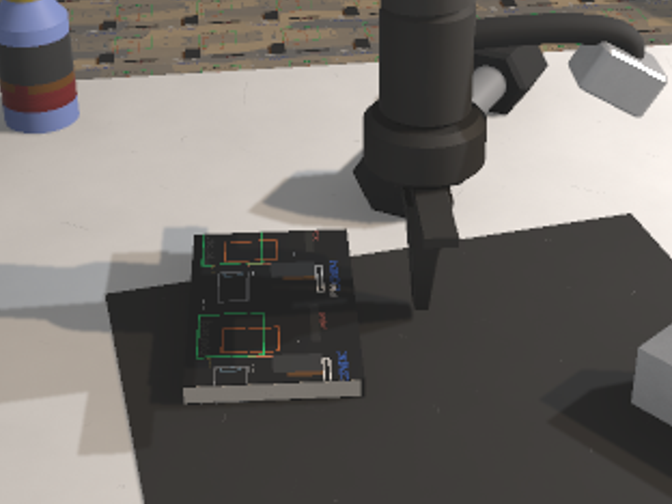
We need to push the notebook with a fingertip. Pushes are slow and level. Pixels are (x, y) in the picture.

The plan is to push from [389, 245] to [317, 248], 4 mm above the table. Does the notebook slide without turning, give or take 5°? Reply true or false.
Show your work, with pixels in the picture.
In the picture, it goes mostly left.
The center of mass is at [272, 309].
The push's line passes above the center of mass.
Pushing left, above the center of mass, turns it counterclockwise.
Answer: false
